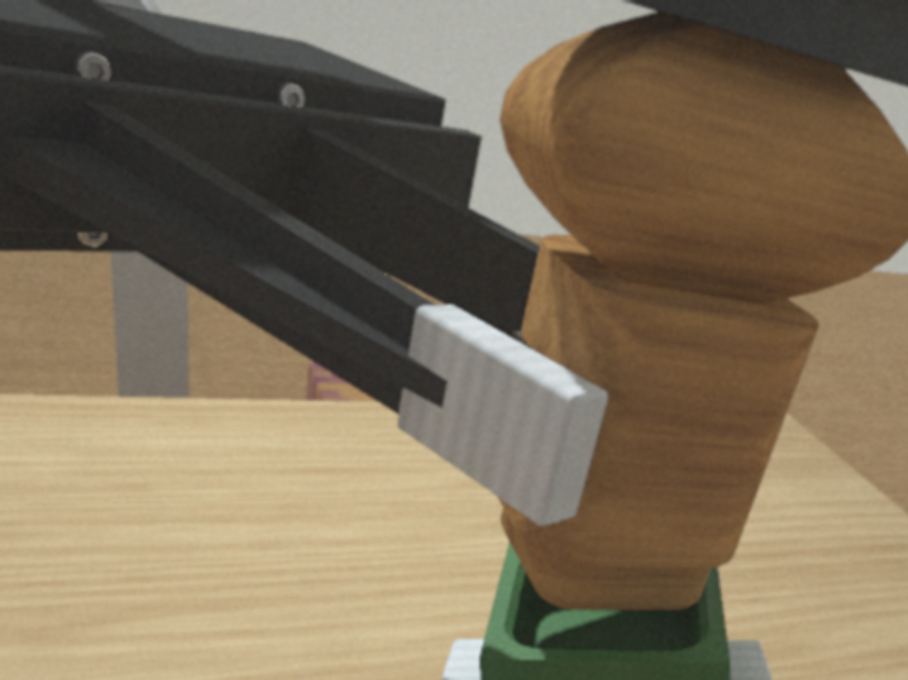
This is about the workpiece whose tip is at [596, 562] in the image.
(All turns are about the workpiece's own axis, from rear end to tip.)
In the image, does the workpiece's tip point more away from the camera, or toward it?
away
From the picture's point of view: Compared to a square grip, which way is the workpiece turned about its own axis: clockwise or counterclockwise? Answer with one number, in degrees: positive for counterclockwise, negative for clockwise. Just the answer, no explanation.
-26
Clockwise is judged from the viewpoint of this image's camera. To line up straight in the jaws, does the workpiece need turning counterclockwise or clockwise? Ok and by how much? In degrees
counterclockwise, 26°
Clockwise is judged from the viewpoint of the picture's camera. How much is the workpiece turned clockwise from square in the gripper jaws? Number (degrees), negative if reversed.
26
